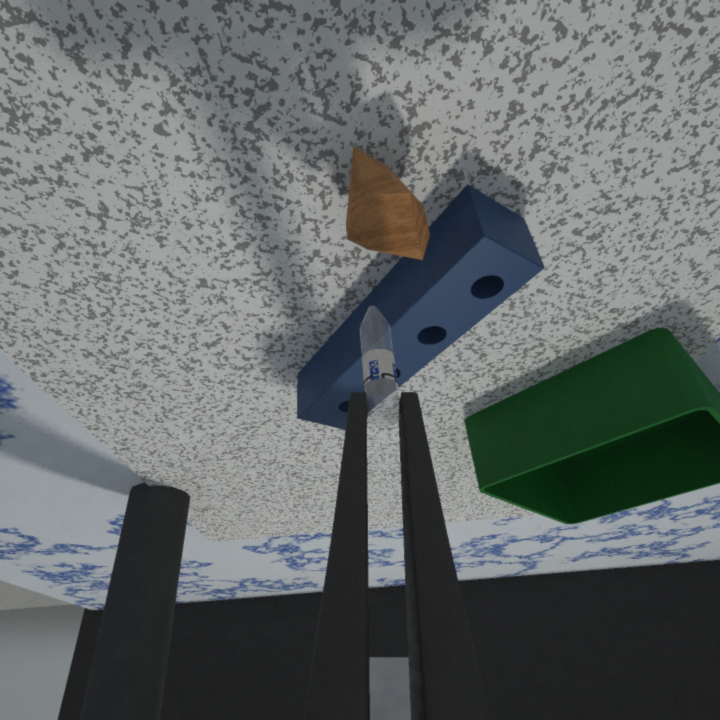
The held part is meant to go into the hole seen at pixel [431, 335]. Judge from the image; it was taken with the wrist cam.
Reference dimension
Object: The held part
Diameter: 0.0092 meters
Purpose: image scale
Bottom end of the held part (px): (372, 307)
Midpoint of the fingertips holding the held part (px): (382, 401)
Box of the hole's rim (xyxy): [417, 326, 446, 344]
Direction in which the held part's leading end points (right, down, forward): [-0.07, -0.81, 0.59]
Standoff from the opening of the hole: 9.8 mm

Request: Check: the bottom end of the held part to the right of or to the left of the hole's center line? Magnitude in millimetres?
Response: Left, 18.4 mm

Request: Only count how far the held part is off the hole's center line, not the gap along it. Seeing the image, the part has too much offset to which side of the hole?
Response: The left

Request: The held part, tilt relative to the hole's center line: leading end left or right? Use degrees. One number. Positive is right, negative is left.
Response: 0.0

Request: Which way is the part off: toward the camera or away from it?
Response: Toward the camera, 31.6 mm.
